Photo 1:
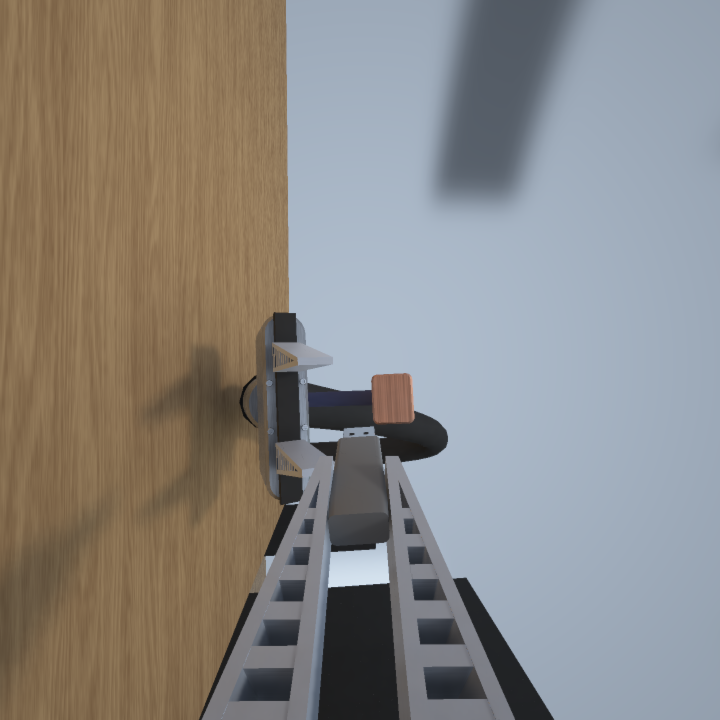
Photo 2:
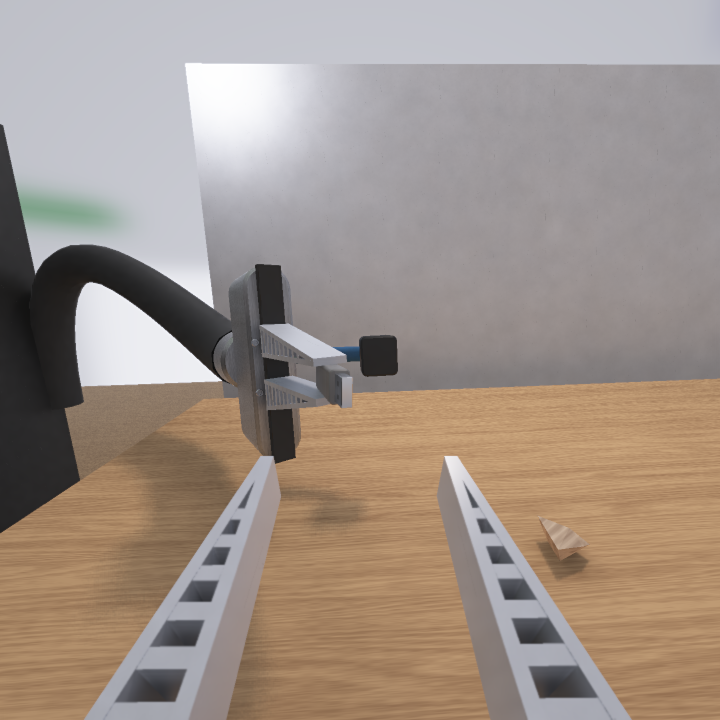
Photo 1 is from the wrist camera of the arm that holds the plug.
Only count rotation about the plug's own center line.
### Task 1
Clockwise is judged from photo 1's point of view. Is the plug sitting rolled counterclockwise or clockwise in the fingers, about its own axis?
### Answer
Counterclockwise
